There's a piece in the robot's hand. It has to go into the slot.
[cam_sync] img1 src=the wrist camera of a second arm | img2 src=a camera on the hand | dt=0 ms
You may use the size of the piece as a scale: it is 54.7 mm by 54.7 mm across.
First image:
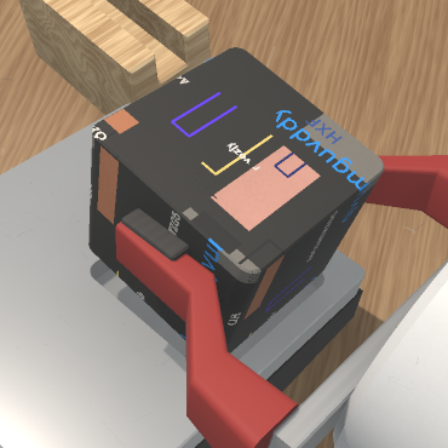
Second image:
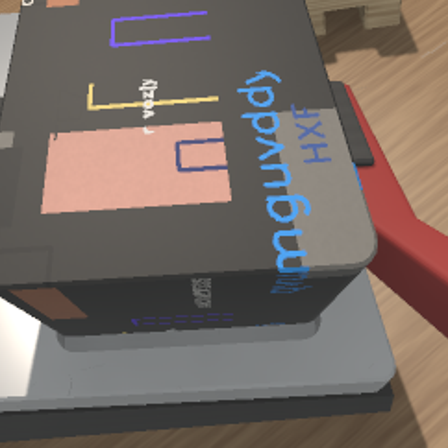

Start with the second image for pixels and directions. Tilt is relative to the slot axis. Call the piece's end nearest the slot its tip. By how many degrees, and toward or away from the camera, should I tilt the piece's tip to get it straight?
7 degrees, toward the camera.

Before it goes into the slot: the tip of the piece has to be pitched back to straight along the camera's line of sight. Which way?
Toward the lens
